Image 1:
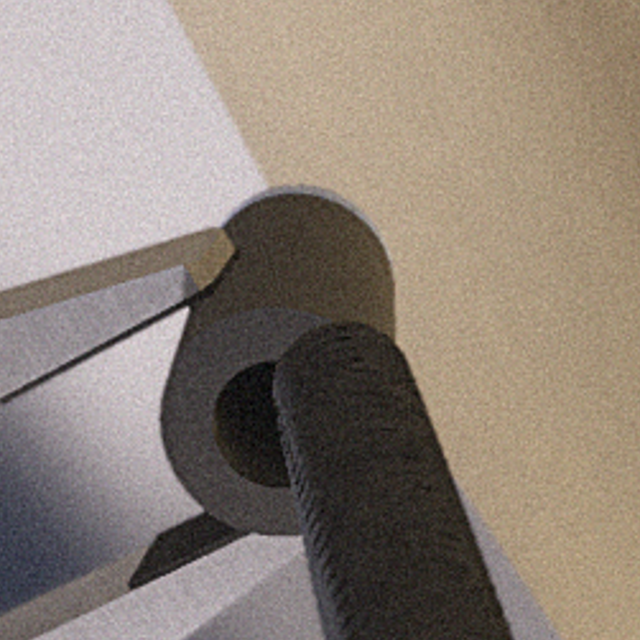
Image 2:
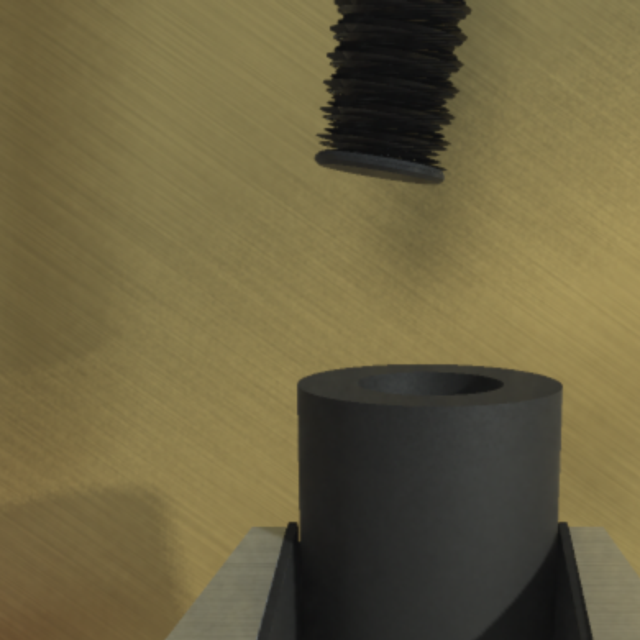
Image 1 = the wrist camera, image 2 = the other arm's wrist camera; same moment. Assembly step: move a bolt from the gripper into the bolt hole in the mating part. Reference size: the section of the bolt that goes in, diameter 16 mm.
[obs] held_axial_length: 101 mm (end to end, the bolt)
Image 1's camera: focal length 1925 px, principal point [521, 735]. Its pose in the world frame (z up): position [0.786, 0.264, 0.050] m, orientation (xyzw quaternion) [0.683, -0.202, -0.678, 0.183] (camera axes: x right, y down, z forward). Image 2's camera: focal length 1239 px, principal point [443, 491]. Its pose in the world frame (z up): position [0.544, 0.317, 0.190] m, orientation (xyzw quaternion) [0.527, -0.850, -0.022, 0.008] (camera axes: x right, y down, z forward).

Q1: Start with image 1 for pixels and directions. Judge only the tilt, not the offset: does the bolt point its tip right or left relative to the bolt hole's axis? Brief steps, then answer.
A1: Tip at [342, 385]
50 mm back along its center line: [406, 603]
If it were straight, that would be at [333, 558]
The difference has a component of 78.6 px right
At about 11.41 px/mm, that's 78.6 / 11.41 = 6.9 mm
Its back end leans asin(6.9 / 50) = 8° that way, so its tip points left
Answer: left
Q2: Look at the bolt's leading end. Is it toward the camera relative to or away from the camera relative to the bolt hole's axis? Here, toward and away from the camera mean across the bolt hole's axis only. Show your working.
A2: Image 1: tip at [342, 385], bolt hole at [279, 425]
Image 2: tip at [379, 174], bolt hole at [430, 383]
Let g be the gap along the axis, d the offset away from image 1's camera, and s the offset to the right in image 1
s ≈ 6.7 mm
In image 1 it looks -5.4 mm out along the axis: 0.32 g + 0.95 d - 0.04 s = -5.4
In image 2 it looks 24.3 mm out along the axis: 0.99 g - 0.1 d + 0.13 s = 24.3
Solving: g = 22.4 mm, d = -12.9 mm
Answer: toward
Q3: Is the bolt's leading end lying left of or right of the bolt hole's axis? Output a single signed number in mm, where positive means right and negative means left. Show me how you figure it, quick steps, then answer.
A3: Tip at [342, 385], bolt hole at [279, 425]
Gap along the axis ≈ 22.5 mm
Pushed straight in, it lands at [345, 329]
Its miss has a component of 55.9 px right
Scale that way ≈ 8.28 px/mm
Offset = 55.9 / 8.28 = 6.8 mm
Answer: +6.8
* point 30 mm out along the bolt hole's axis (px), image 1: [267, 513]
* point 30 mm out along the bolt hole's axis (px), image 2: [432, 100]
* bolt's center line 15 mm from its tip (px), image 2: [397, 41]
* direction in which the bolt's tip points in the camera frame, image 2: [-0.15, 0.97, 0.18]
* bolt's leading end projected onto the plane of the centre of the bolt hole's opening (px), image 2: [379, 365]
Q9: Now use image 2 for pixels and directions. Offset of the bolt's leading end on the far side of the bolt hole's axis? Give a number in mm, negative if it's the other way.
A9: +13.4
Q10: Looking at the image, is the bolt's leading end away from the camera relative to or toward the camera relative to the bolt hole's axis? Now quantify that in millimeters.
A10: away, 13.4 mm
